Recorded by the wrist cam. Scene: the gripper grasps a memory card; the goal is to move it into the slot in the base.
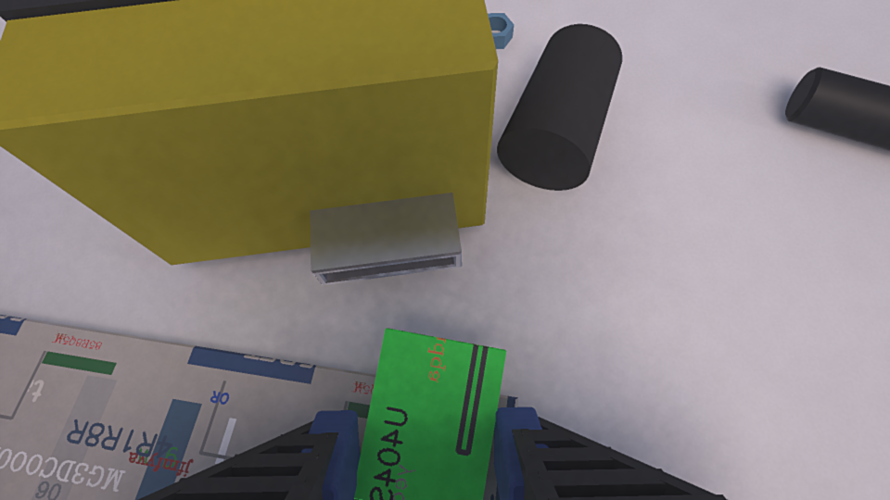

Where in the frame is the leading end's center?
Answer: (445, 338)
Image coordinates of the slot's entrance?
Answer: (389, 270)
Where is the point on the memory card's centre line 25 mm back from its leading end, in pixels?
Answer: (422, 470)
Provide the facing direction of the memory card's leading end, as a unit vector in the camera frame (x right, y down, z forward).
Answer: [0.18, -0.97, 0.14]
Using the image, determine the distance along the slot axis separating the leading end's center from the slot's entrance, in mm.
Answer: 14 mm
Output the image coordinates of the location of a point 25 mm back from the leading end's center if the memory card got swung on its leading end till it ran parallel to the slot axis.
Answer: (463, 478)
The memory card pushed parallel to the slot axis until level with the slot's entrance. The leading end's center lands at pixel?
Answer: (437, 272)
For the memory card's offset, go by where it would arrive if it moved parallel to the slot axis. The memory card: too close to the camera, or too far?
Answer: Too far
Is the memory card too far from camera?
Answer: Yes
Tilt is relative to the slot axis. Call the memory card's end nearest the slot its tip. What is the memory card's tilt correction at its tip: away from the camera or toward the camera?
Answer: The tip needs 17° away from the camera.
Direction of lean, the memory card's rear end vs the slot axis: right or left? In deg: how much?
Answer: Left, 17 degrees
